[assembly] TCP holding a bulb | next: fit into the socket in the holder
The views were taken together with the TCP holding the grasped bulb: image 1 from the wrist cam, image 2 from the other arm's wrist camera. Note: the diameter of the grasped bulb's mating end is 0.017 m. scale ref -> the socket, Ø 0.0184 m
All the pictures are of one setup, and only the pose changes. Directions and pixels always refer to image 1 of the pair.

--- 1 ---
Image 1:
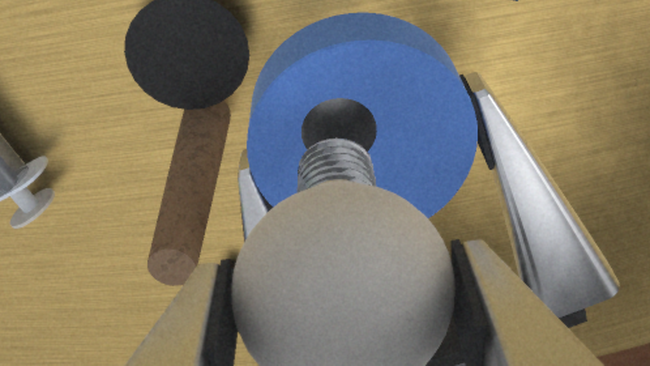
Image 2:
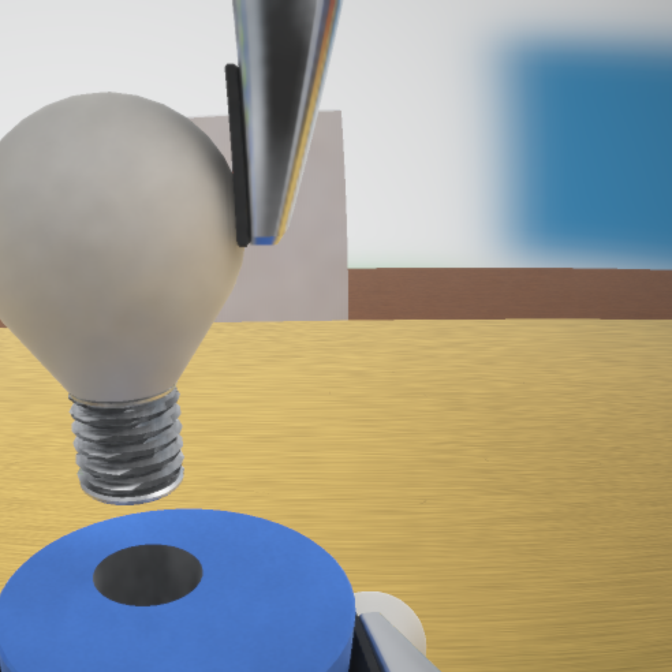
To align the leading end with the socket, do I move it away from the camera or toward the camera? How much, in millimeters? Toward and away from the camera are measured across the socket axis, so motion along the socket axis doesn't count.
Away, 1 mm
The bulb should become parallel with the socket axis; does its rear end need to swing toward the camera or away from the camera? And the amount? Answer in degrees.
Toward, 1 degree
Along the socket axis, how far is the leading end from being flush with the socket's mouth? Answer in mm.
17 mm

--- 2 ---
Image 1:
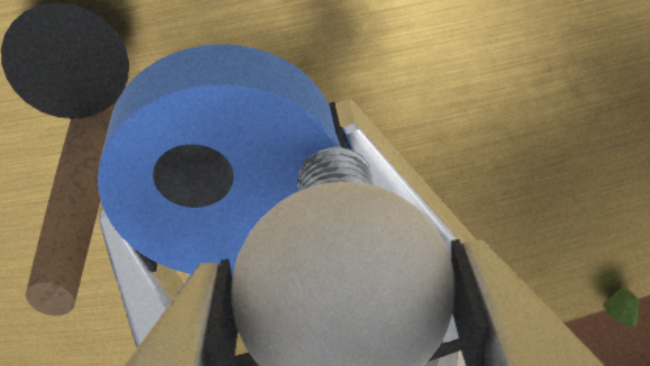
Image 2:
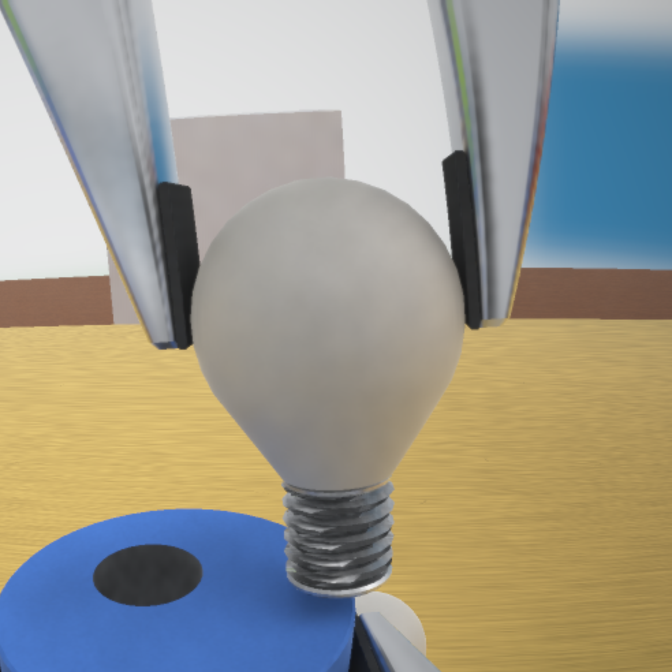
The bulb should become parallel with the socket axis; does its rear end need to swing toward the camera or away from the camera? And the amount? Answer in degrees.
Away, 8 degrees
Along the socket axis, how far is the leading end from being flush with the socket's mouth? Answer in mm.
4 mm

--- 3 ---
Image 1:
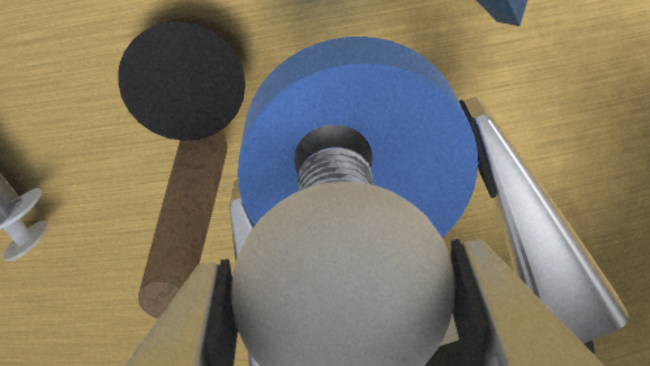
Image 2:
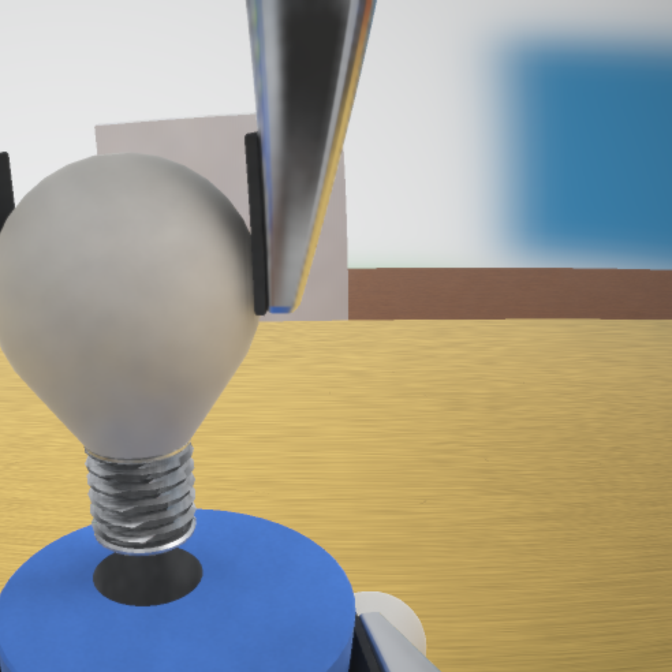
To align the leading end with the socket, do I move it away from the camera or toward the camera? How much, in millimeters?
0 mm
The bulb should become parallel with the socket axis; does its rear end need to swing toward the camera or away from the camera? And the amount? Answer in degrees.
0 degrees
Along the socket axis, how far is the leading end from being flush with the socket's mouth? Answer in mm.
9 mm

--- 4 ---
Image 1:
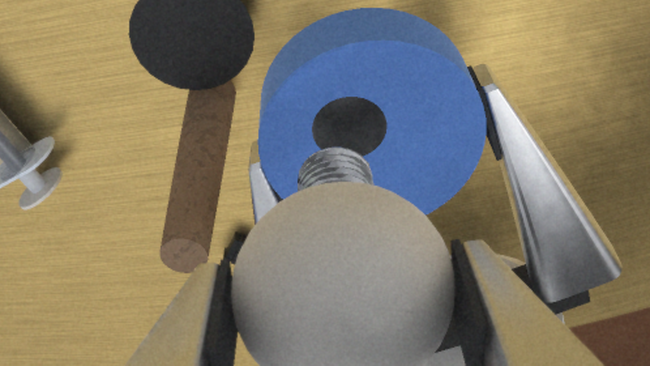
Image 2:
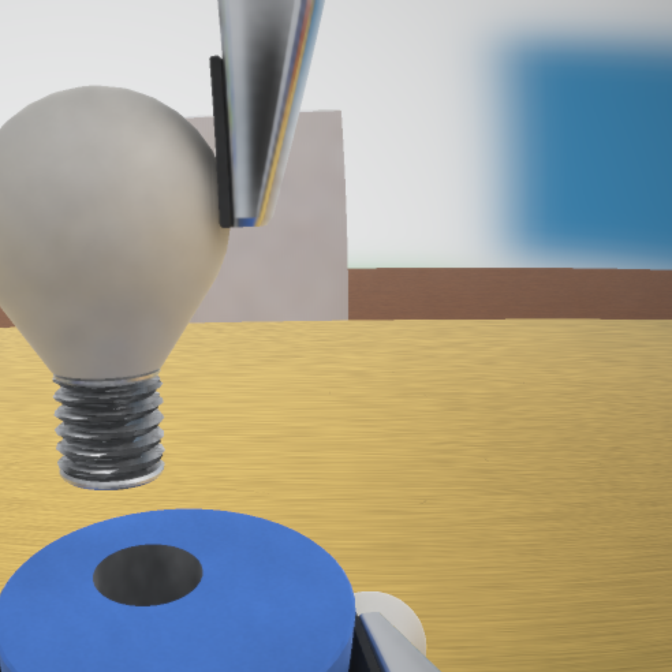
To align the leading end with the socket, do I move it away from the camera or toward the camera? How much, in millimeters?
0 mm
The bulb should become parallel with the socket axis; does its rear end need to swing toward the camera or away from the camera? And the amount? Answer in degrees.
Away, 7 degrees
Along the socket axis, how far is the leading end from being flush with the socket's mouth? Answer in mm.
19 mm

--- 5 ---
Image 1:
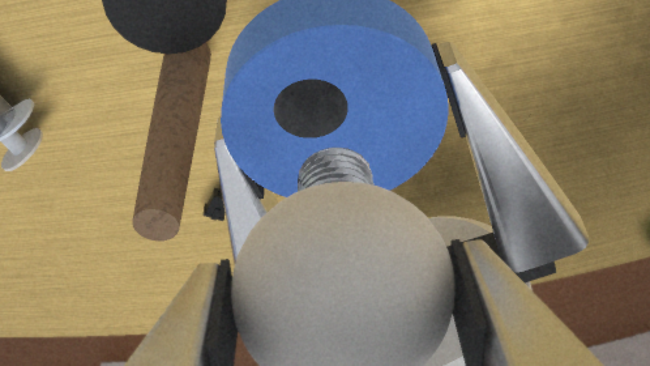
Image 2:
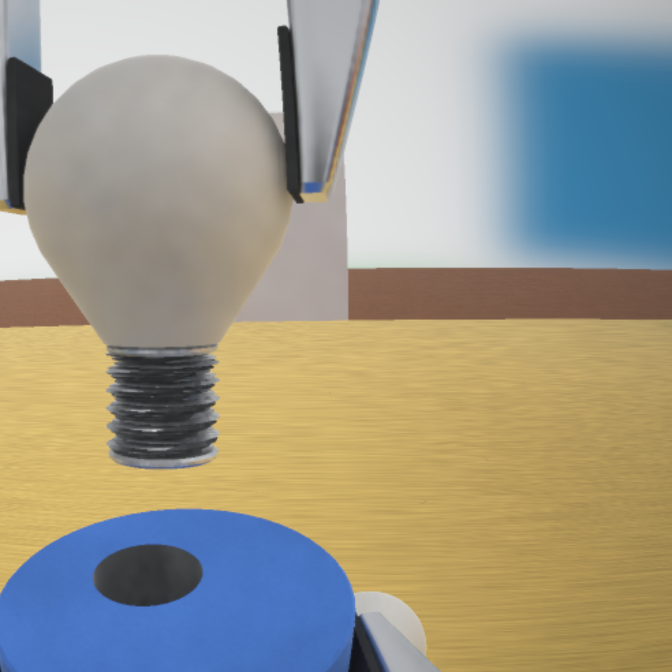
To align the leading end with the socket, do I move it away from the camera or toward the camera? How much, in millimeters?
Toward, 2 mm
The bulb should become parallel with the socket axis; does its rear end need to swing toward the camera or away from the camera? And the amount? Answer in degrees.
Away, 13 degrees
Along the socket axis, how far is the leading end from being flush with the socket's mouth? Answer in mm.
23 mm
